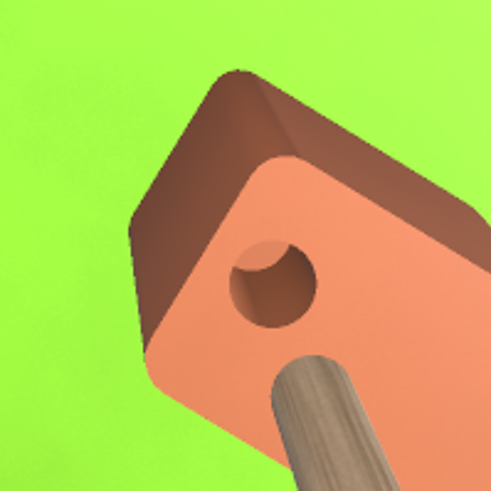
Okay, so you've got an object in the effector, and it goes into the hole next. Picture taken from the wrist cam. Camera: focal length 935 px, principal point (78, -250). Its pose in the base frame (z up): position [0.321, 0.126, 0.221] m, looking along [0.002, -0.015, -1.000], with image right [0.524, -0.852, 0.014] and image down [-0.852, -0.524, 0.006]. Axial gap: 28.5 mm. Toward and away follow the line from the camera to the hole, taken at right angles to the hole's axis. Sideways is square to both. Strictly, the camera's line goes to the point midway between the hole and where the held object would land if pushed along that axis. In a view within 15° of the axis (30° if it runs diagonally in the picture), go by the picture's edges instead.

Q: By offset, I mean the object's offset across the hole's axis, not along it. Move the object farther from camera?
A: No
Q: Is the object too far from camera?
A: Yes
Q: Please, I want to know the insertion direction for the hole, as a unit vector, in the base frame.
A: [0.00, 0.00, -1.00]
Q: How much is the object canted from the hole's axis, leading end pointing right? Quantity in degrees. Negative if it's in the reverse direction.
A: 0
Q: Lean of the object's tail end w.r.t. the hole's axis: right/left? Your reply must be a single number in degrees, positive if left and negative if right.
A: 0
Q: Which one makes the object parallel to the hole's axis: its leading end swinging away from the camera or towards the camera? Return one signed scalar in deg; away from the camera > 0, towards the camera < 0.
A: 0
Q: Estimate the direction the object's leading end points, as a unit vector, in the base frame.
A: [0.00, 0.00, -1.00]
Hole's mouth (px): (272, 284)
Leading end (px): (312, 397)
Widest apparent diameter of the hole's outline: 88 px
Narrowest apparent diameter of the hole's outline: 86 px
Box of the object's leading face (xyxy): [270, 355, 354, 438]
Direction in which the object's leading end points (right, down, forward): [-0.02, -0.01, 1.00]
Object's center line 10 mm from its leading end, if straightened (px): (330, 444)
